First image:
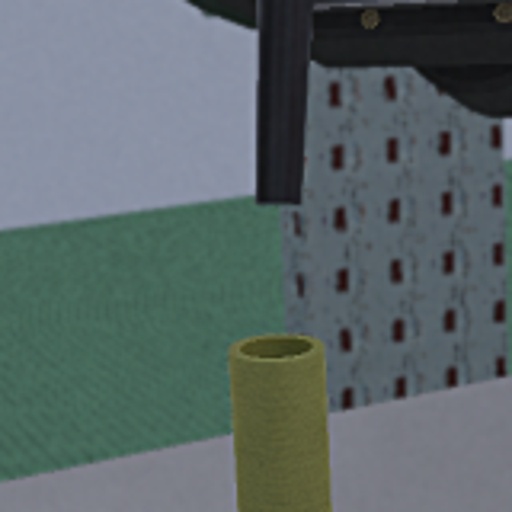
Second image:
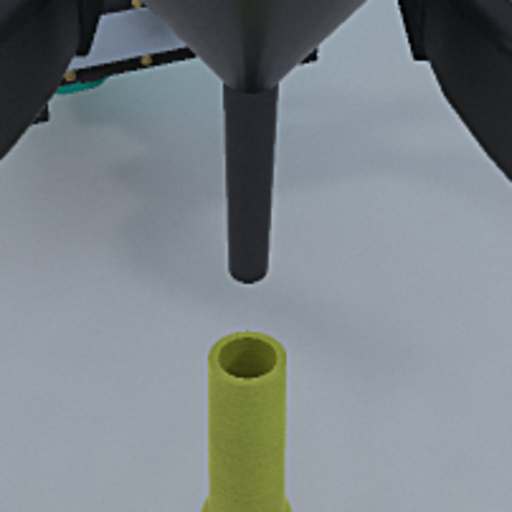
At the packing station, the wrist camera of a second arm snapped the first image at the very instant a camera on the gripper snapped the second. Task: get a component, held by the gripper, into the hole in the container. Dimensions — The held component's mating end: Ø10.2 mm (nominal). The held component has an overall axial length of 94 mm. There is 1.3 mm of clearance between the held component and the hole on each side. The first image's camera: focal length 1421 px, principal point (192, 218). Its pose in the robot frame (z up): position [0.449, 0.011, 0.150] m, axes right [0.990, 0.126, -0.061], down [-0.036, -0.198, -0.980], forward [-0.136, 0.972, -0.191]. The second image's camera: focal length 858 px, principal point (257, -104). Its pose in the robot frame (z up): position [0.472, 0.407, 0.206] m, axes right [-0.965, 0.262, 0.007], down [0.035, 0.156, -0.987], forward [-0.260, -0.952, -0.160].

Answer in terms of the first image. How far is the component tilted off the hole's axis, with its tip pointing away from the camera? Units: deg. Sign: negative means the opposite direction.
-15
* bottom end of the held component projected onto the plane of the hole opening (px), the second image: (247, 374)
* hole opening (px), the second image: (247, 357)
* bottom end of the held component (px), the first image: (278, 205)
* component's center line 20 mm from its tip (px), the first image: (282, 90)
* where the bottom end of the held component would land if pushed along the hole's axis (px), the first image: (285, 339)
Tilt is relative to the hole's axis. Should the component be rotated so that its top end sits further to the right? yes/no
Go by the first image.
no
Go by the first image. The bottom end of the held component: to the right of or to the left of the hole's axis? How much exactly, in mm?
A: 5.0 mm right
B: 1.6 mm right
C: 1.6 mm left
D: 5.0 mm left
B
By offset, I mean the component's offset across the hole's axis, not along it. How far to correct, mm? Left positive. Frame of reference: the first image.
1.6 mm
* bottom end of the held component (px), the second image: (248, 267)
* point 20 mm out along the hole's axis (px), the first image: (270, 234)
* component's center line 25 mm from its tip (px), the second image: (249, 172)
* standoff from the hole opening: 24.1 mm
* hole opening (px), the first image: (276, 347)
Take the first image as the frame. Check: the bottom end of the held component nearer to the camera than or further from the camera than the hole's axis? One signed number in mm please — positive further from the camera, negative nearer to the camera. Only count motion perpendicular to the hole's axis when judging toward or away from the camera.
+4.8
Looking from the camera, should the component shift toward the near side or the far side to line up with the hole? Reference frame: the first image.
Near side
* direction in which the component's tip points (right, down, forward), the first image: [-0.04, 1.00, -0.07]
